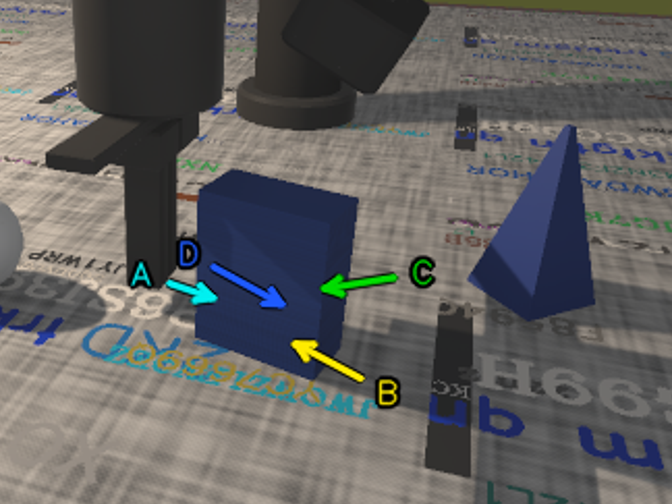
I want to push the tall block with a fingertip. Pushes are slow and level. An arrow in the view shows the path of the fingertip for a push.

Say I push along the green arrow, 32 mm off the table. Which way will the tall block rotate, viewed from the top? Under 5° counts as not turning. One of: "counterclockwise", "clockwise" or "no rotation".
clockwise
